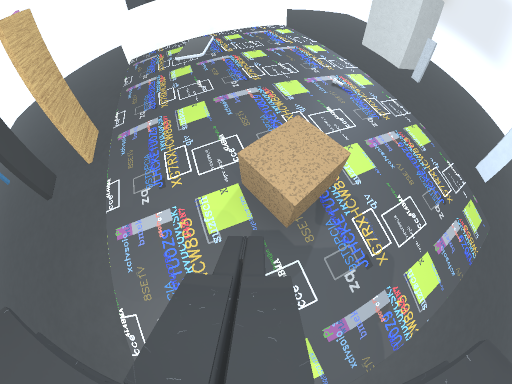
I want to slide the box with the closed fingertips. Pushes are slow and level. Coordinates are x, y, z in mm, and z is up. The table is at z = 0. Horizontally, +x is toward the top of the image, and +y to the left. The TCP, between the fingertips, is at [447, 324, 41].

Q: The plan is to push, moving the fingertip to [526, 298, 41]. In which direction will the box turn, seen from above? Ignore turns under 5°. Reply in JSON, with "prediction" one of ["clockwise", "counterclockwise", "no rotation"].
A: {"prediction": "clockwise"}

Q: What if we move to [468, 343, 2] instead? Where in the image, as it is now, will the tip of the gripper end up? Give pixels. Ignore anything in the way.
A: [227, 234]

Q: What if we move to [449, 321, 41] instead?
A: [249, 245]

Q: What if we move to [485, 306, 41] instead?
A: [269, 197]
